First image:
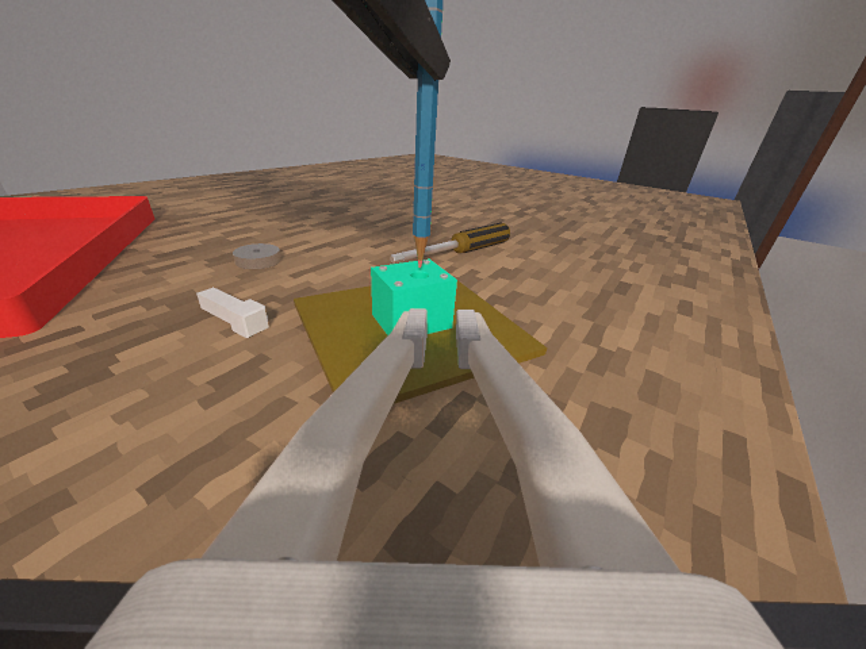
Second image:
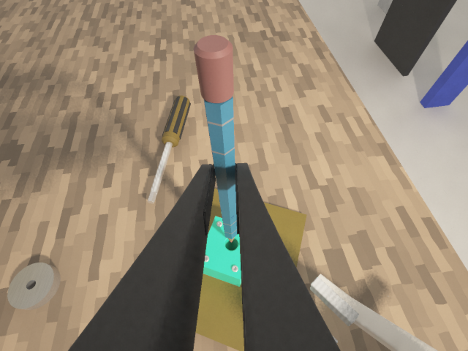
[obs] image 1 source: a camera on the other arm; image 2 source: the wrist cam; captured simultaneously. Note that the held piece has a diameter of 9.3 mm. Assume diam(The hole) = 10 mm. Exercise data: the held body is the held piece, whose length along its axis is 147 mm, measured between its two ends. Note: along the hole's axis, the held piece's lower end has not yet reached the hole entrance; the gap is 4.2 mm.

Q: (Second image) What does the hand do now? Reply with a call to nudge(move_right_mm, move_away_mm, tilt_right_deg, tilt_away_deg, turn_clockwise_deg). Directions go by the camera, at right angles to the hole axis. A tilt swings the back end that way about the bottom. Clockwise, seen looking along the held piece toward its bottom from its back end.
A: nudge(-0.1, -0.1, 0, 0, 0)
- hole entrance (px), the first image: (419, 274)
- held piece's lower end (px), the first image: (419, 267)
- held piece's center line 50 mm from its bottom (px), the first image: (424, 172)
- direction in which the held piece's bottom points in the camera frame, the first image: [-0.06, 0.85, 0.53]
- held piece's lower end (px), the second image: (231, 241)
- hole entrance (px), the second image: (231, 243)
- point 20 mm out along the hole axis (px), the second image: (230, 234)
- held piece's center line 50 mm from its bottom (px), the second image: (228, 213)
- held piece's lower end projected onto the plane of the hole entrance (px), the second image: (231, 243)
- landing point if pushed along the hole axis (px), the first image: (419, 274)
